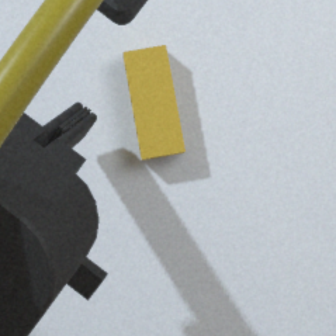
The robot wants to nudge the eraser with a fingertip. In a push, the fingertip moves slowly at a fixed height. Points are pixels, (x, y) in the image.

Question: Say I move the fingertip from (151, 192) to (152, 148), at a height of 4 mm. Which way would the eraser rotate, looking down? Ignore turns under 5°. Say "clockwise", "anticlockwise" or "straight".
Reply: straight
